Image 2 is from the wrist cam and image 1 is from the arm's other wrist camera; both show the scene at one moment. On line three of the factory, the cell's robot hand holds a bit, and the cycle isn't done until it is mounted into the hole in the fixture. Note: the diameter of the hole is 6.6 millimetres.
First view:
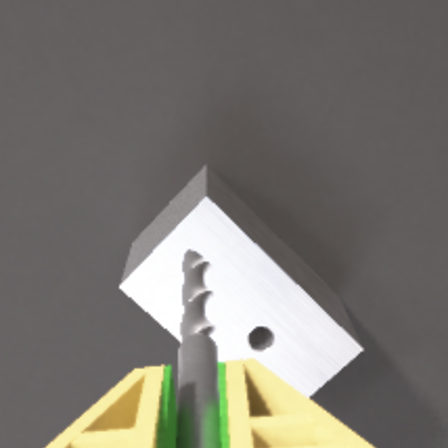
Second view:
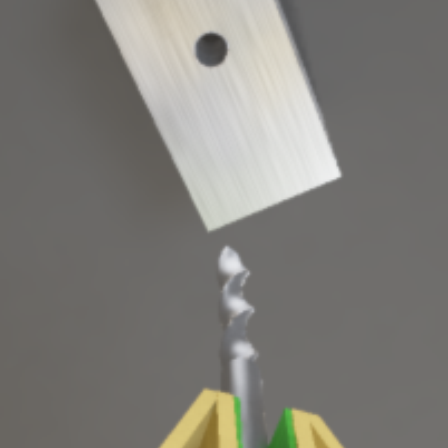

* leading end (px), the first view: [197, 259]
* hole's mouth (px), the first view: [261, 339]
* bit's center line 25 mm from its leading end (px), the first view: [198, 306]
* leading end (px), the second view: [232, 260]
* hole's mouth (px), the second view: [211, 50]
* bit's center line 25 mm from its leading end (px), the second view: [236, 320]
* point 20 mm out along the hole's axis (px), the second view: [211, 80]
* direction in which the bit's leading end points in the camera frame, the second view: [0.02, -0.56, 0.83]
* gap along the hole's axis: 27 mm
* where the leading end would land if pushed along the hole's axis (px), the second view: [229, 205]
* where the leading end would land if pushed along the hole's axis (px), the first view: [197, 227]
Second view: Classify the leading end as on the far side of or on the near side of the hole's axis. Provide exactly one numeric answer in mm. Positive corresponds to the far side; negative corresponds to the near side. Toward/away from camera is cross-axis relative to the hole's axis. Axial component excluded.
33
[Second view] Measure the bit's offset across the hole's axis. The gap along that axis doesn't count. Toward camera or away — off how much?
33 mm away from the camera.
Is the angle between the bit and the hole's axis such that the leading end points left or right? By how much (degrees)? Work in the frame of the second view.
0.4° left
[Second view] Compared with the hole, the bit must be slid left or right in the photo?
Left
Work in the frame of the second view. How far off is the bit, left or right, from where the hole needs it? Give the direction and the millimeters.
3 mm right
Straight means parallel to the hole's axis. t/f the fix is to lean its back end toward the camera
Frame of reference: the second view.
false
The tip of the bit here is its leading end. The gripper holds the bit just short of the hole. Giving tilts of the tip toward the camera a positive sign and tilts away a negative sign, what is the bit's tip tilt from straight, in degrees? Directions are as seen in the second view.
-2.5°
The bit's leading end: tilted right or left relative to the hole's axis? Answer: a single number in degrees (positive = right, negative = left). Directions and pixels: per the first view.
-0.4
